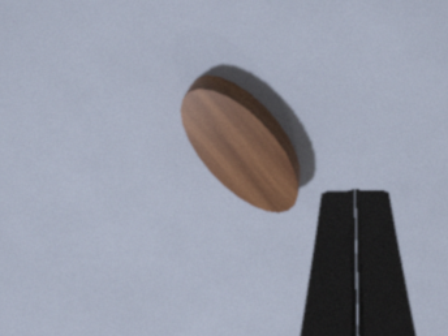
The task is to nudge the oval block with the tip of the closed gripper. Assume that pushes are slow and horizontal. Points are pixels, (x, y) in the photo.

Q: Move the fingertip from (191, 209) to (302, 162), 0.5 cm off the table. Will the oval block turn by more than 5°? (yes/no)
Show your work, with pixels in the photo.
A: In the photo, it goes mostly right.
The center of mass is at (244, 146). Projected to the push's height, it's at (245, 142).
The push's line passes below the center of mass.
Pushing right, below the center of mass, turns it counterclockwise.
Answer: yes
